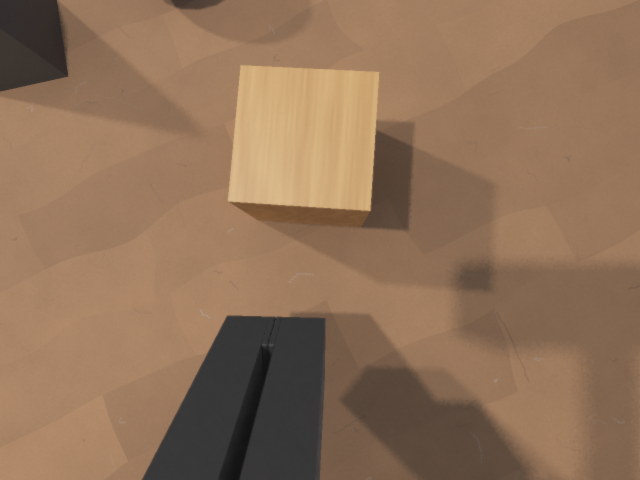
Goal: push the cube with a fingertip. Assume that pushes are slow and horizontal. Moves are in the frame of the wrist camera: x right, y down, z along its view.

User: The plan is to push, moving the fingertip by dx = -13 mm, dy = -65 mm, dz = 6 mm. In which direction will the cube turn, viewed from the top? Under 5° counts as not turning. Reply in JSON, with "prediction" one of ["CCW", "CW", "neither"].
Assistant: {"prediction": "CW"}

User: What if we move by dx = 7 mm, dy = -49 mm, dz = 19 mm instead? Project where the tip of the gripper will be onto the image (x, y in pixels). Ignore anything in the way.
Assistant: [302, 192]

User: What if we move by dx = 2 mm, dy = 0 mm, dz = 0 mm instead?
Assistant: [285, 344]

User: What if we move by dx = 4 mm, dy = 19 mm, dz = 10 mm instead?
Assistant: [291, 394]

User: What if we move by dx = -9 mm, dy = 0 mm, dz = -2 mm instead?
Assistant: [246, 346]
